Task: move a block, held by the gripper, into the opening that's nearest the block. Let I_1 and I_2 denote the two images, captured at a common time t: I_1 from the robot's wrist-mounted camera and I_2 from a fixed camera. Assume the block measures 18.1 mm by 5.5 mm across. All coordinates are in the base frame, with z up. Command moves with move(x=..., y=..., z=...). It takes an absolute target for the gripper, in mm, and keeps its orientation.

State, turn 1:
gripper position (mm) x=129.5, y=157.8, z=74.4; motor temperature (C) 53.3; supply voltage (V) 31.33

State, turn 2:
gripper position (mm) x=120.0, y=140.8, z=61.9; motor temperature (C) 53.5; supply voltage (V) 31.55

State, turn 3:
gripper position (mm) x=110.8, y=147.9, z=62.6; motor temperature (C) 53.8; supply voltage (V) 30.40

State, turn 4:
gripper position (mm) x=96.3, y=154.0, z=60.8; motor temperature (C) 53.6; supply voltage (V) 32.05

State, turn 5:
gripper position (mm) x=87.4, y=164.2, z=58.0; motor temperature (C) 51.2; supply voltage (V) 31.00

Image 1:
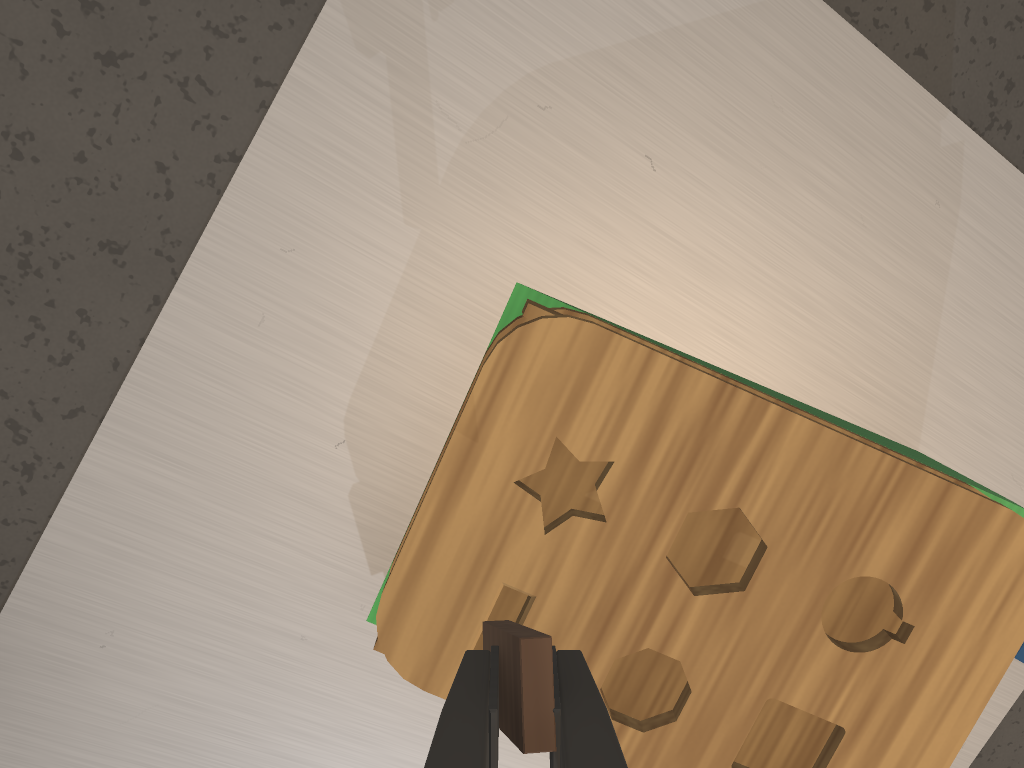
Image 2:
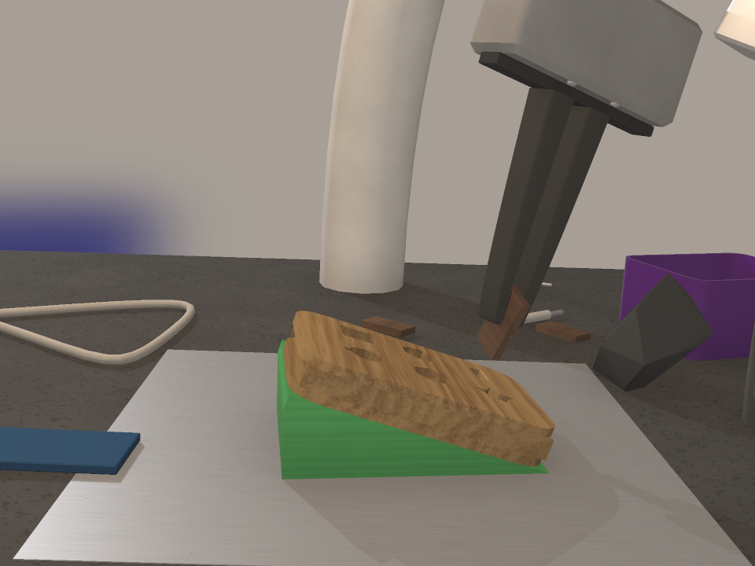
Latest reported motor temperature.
51.2 C
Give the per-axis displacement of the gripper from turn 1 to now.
x=-42.1, y=6.4, z=-16.4
